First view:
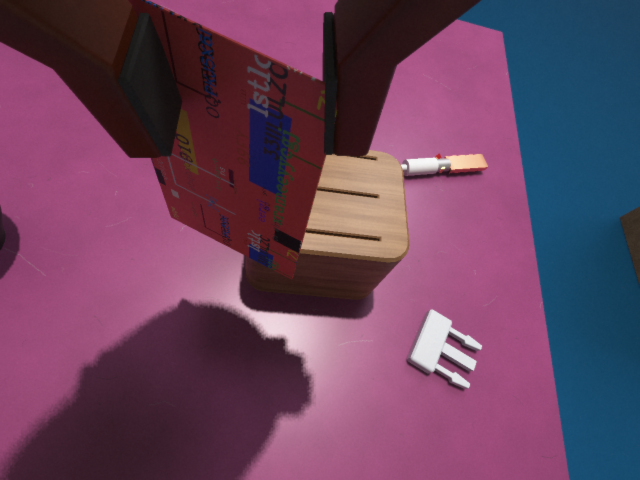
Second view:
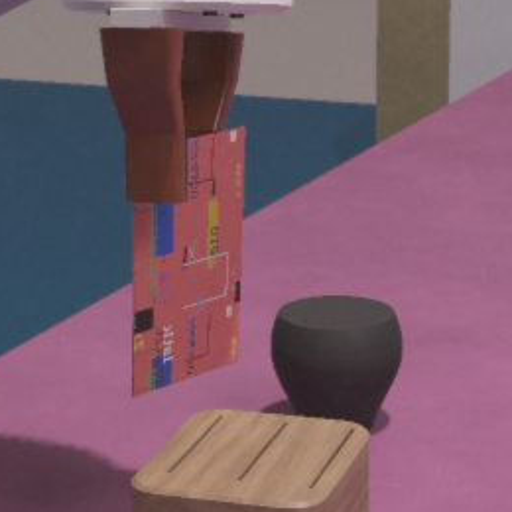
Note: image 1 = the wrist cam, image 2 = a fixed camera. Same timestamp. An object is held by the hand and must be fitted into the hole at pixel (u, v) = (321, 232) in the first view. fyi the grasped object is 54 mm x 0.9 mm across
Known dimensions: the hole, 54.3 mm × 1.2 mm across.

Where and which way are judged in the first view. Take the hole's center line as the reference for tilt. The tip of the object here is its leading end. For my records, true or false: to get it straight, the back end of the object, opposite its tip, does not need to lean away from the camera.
True
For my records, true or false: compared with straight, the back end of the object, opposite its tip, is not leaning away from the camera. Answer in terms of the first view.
False
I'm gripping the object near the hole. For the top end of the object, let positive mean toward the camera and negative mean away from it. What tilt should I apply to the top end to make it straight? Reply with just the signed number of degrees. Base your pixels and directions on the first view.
2
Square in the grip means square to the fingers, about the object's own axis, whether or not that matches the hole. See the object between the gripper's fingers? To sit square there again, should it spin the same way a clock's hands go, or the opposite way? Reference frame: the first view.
It should spin the opposite way to a clock's hands, by 26°.
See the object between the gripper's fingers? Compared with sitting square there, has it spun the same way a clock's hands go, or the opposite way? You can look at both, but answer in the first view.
It has spun the same way as a clock's hands, by 26°.
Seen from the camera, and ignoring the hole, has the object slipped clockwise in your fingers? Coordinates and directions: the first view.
Yes
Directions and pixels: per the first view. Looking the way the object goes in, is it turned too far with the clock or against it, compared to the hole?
With it
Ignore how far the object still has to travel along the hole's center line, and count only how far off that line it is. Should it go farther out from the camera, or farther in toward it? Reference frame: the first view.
Farther out from the camera, 18 mm.
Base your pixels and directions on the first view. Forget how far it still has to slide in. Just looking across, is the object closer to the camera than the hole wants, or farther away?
closer
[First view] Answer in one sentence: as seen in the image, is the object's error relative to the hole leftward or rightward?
Its error is leftward.
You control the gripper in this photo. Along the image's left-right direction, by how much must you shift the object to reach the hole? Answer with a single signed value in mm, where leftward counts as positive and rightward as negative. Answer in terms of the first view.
-36 mm
